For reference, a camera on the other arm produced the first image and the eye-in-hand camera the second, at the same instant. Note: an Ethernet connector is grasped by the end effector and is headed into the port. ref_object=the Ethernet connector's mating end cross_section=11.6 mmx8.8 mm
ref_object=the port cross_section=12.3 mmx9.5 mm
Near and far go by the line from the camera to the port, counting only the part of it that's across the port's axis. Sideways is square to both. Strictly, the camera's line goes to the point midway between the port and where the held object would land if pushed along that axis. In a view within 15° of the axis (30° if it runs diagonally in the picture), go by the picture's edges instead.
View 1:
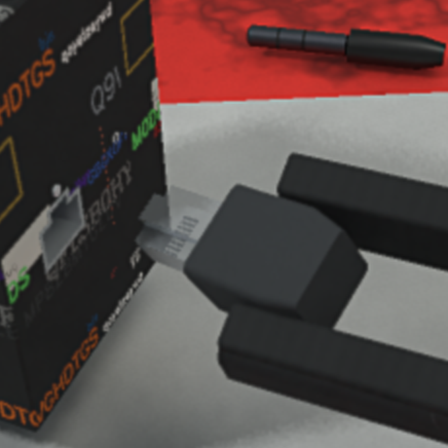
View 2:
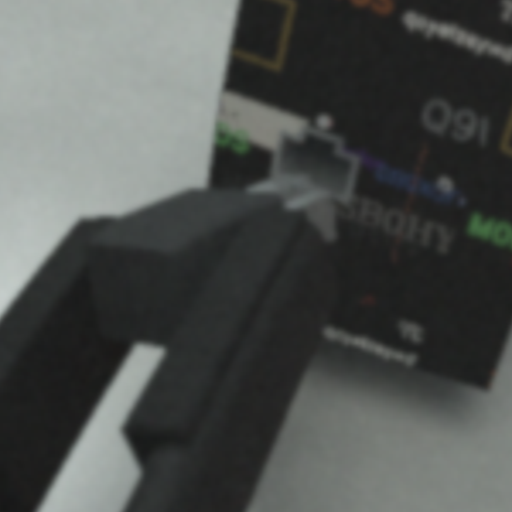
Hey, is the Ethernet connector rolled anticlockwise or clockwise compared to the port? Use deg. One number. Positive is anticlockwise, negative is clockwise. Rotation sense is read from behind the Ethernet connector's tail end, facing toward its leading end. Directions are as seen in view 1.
24
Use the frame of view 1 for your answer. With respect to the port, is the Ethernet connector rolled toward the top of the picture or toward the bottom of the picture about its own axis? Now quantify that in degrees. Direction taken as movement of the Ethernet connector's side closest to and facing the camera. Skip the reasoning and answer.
24 deg down
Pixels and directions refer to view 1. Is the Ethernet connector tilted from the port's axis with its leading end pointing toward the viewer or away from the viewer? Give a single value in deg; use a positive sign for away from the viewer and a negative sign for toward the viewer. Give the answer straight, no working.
20
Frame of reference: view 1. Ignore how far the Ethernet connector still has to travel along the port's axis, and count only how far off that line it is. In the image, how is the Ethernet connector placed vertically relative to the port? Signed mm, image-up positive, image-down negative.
+5.4 mm
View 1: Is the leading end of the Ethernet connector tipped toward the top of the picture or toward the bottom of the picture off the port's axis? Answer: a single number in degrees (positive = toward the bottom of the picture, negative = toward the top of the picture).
-5
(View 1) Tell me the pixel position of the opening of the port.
[62, 229]
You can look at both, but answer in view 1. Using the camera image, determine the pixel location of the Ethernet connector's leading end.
[161, 222]
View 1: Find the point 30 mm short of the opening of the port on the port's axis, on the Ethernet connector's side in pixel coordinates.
[219, 270]
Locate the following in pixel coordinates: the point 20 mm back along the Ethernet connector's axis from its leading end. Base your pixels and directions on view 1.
[249, 255]
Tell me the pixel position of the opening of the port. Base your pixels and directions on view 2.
[314, 166]
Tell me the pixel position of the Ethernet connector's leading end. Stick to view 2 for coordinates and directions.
[301, 212]
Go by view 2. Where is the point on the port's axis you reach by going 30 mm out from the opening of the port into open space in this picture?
[247, 275]
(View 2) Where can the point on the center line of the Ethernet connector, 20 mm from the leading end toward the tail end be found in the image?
[217, 253]
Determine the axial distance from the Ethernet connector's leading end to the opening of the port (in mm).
18.0
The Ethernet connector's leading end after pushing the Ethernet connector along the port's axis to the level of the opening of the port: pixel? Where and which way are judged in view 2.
[338, 151]
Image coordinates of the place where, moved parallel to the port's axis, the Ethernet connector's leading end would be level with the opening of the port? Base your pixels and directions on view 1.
[68, 198]
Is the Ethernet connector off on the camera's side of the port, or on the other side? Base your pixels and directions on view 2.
the camera's side
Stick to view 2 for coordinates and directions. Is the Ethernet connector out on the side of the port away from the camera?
No
